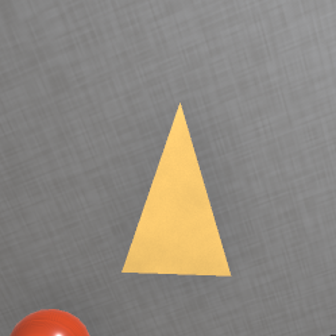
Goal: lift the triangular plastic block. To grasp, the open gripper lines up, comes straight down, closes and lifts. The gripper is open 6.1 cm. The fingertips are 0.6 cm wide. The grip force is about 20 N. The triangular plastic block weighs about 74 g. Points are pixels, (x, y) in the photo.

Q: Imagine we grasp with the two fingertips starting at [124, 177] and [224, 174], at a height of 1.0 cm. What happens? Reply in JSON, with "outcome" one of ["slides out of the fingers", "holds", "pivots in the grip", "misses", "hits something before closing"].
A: {"outcome": "holds"}
